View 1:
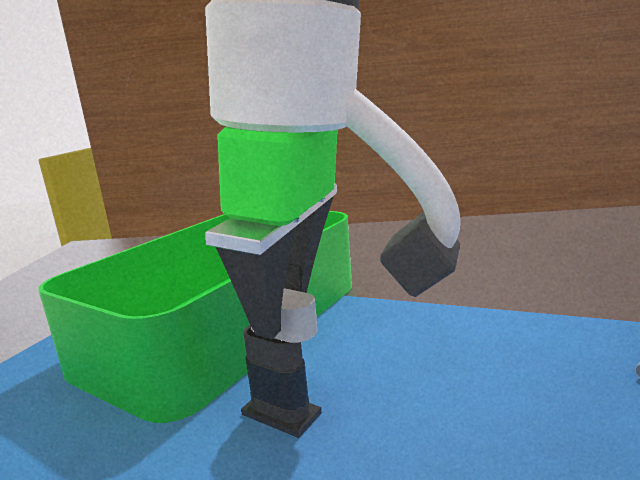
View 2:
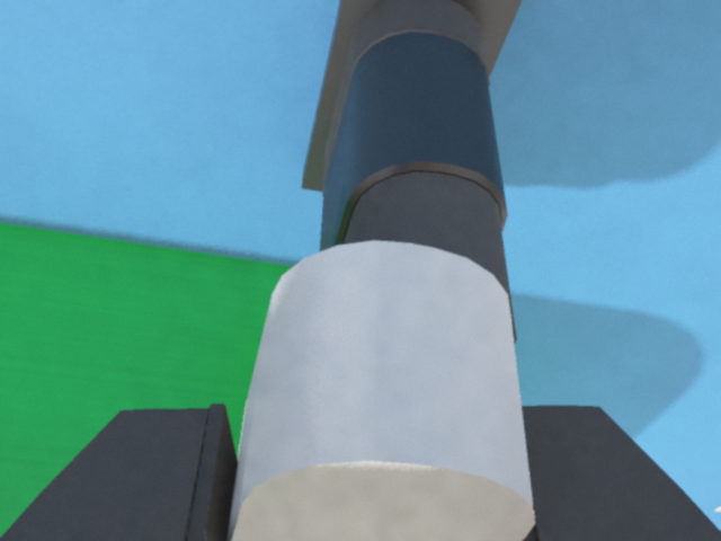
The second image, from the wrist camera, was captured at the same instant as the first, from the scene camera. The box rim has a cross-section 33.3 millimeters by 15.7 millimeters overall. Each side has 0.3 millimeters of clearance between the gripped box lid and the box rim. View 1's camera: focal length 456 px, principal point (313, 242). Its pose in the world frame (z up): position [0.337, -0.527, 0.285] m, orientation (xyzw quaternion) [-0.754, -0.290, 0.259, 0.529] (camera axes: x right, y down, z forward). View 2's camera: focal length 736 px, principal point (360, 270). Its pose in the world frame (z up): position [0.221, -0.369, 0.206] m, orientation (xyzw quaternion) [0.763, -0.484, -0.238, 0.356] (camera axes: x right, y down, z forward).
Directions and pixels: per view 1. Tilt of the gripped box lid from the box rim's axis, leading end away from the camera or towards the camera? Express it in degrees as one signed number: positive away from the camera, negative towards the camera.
-1

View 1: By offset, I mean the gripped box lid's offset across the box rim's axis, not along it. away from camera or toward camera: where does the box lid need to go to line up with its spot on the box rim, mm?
toward camera, 1.2 mm

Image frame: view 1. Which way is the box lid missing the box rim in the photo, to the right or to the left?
It's missing it to the right.

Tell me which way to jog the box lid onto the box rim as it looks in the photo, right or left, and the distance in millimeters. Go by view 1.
Left, 6.8 millimeters

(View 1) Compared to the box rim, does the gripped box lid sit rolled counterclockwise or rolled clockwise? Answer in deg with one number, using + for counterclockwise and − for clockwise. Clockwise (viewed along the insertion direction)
-1

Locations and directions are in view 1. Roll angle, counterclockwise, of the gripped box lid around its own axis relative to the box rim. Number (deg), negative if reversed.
-1

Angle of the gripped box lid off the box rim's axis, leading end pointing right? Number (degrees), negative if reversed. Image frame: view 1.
-1

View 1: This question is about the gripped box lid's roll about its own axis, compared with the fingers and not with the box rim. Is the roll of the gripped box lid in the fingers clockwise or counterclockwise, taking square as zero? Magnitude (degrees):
14° clockwise
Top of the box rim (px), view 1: (271, 333)
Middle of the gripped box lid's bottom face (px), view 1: (283, 329)
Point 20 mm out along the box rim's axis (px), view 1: (266, 298)
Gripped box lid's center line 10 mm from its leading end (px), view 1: (281, 311)
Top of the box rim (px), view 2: (405, 391)
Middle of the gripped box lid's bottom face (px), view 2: (364, 370)
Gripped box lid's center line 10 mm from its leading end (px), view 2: (360, 467)
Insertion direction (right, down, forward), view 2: [0.02, -0.77, 0.63]
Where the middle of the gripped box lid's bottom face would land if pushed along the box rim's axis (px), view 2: (364, 363)
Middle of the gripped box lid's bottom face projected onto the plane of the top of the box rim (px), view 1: (283, 330)
